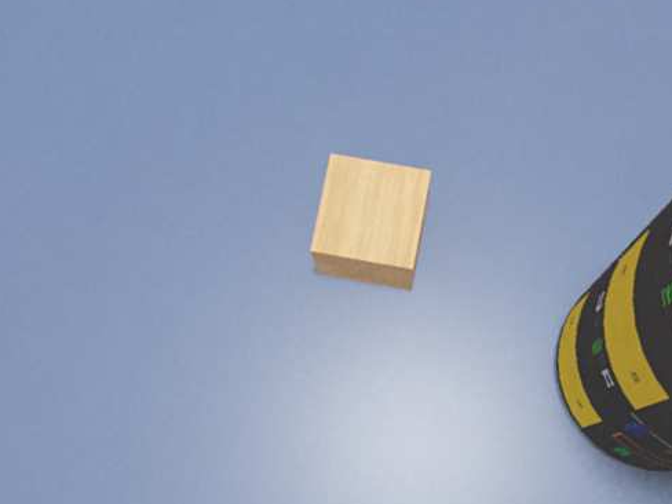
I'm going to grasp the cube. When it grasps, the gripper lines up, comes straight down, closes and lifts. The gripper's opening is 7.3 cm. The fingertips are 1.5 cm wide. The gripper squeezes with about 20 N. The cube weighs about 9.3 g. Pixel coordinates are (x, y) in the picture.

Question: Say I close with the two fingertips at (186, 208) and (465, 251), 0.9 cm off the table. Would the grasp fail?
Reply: No
